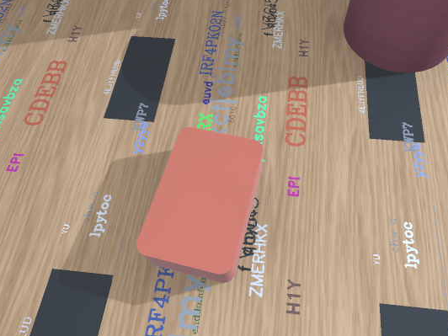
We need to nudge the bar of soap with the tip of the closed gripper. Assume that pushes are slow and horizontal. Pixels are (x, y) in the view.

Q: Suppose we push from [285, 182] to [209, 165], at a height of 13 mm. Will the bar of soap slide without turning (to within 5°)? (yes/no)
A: no
